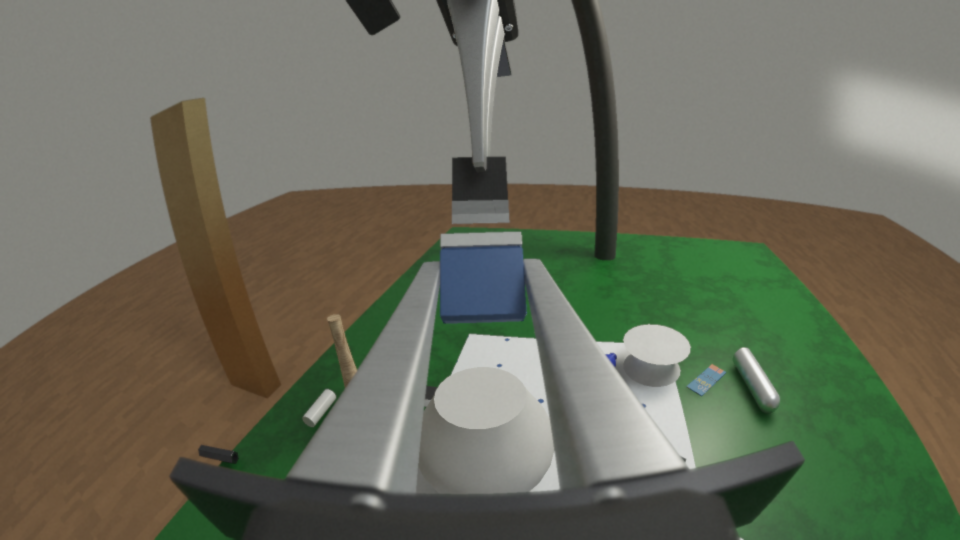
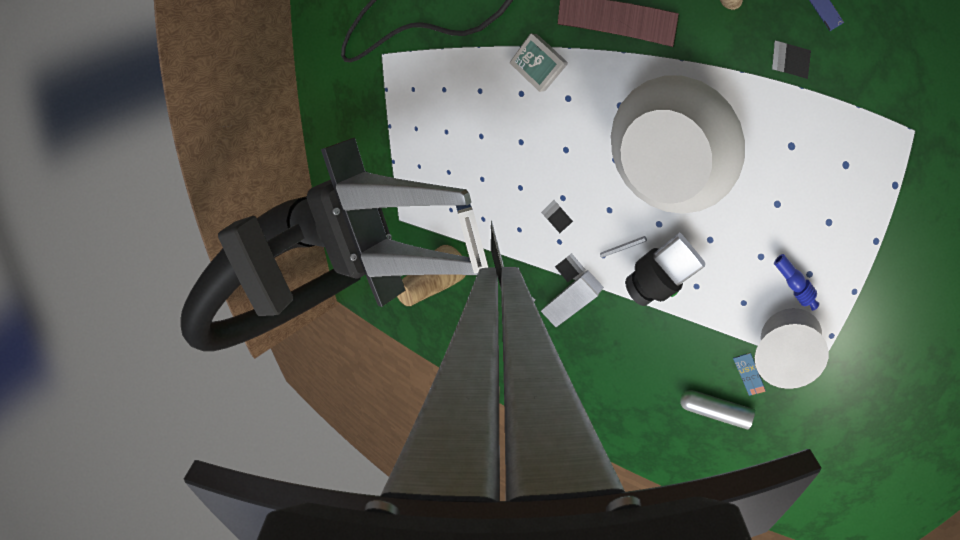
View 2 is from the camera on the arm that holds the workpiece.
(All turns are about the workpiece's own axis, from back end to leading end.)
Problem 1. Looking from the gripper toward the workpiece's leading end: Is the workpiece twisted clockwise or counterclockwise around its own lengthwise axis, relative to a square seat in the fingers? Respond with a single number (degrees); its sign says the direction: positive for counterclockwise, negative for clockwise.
12
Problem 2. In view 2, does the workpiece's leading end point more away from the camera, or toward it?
Away
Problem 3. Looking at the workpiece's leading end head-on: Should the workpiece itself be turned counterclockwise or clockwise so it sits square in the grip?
Counterclockwise
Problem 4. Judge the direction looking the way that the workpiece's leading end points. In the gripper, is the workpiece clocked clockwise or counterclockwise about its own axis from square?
Counterclockwise
